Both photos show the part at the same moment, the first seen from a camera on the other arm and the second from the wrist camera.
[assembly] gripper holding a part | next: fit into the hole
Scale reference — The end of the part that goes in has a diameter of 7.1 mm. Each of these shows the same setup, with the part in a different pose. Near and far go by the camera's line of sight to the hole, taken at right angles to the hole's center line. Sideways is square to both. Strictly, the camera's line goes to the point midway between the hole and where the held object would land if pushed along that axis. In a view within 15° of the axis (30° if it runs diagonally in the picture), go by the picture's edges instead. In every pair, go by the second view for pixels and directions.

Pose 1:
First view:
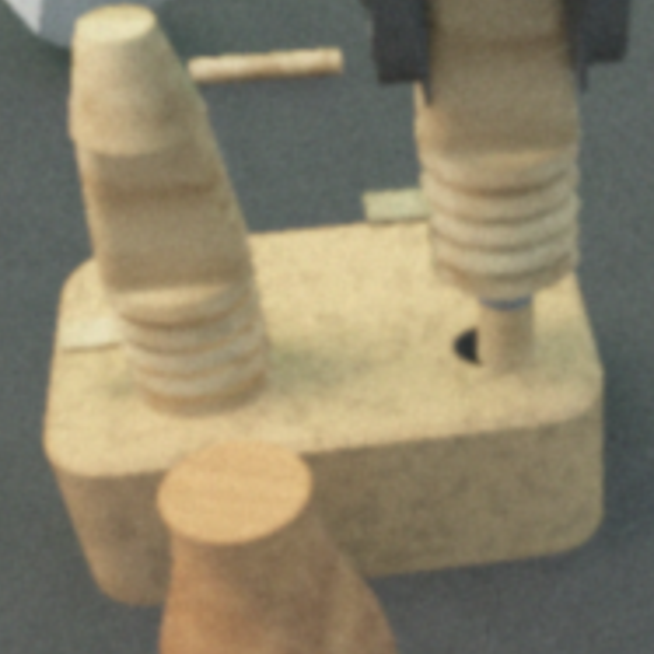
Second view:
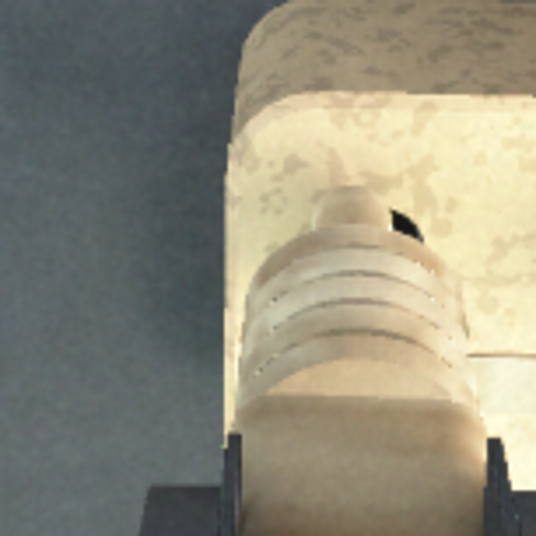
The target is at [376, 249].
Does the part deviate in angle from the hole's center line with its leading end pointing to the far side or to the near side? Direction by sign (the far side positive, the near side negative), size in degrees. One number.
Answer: 0
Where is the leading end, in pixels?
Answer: [351, 218]

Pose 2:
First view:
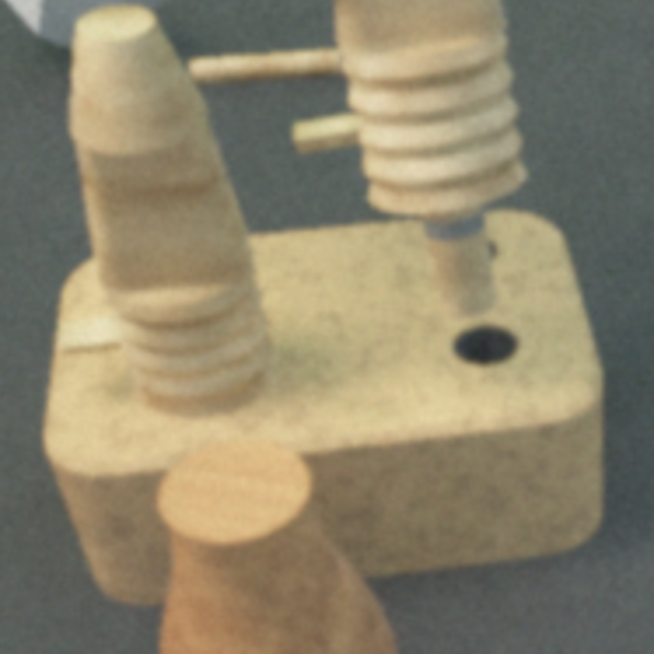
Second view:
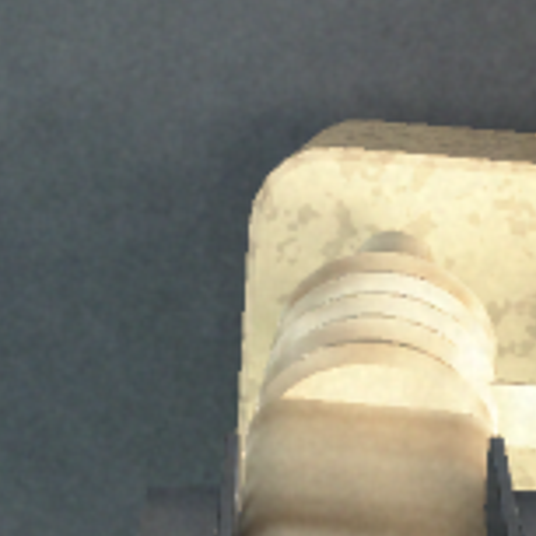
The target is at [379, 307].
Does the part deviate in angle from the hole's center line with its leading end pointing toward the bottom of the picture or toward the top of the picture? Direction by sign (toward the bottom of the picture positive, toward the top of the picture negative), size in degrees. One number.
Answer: -13
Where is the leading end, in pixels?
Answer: [393, 265]

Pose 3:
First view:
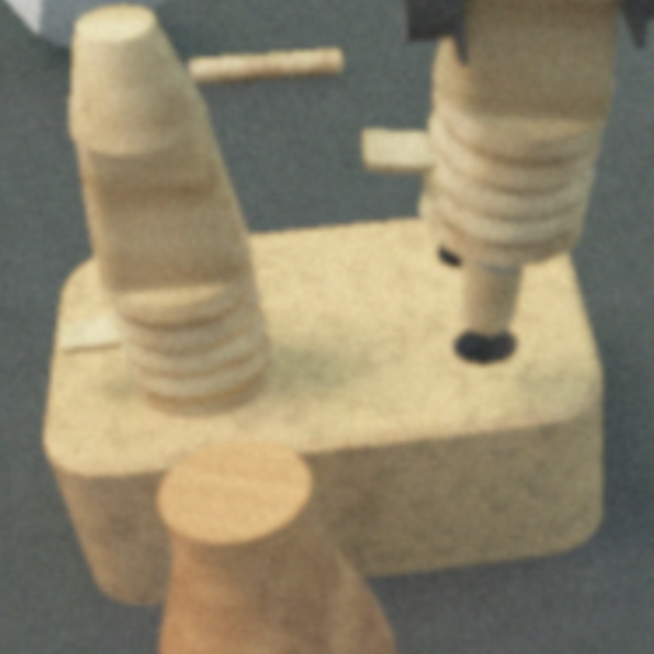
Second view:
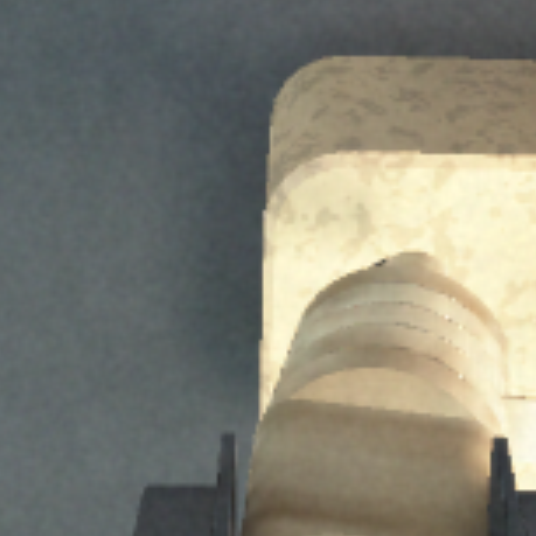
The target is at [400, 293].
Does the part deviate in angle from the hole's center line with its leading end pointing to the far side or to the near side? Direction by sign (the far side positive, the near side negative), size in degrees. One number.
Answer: 11
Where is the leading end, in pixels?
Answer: [415, 286]

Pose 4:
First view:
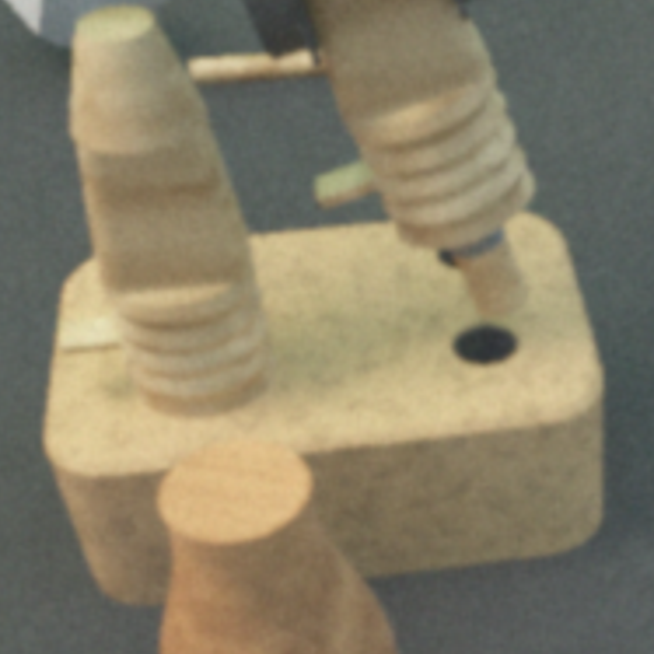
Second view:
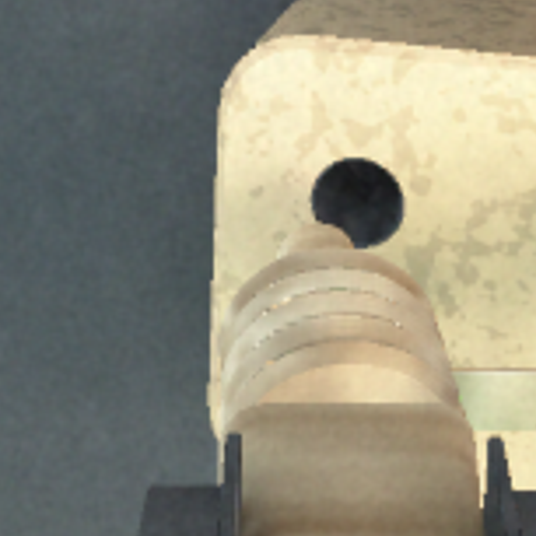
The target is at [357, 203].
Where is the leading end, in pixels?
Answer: [316, 257]
